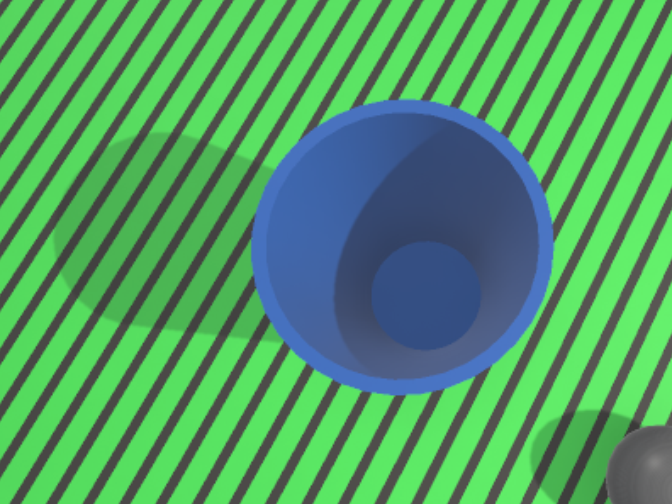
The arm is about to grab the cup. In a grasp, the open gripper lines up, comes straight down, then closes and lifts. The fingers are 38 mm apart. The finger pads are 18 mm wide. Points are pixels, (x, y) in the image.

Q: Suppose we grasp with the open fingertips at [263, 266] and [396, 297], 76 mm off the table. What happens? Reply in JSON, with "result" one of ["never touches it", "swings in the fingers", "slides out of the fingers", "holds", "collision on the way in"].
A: {"result": "holds"}
